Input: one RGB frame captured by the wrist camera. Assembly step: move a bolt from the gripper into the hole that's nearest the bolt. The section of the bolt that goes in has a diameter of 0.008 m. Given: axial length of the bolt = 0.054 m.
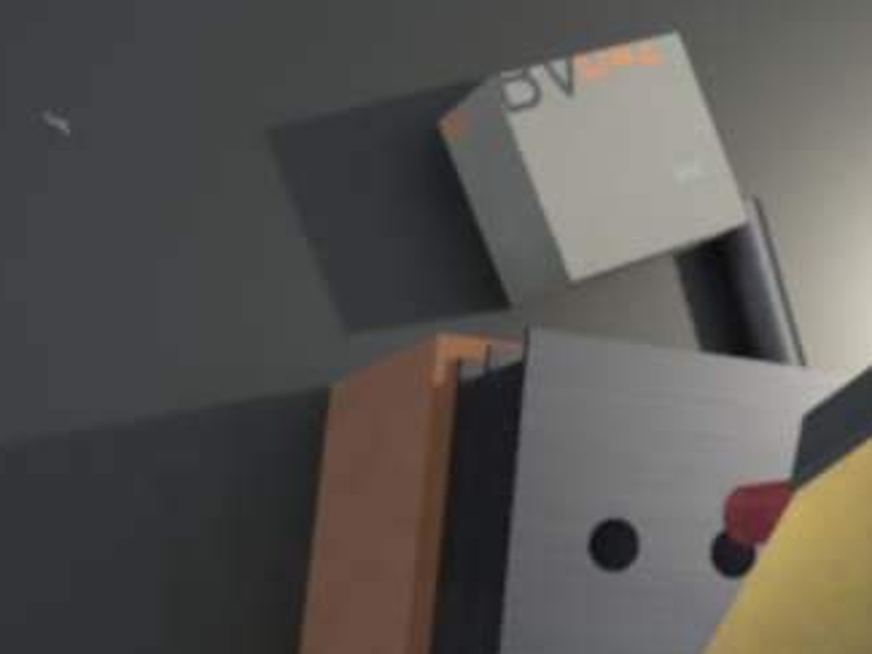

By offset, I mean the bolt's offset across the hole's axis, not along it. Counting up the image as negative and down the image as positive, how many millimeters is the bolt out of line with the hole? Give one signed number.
-2.6 mm
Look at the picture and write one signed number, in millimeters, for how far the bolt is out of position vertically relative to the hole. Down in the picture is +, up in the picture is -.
-2.6 mm
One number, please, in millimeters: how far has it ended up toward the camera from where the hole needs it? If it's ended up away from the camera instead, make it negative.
-0.7 mm
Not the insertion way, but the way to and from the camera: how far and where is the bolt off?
0.7 mm too far from the camera
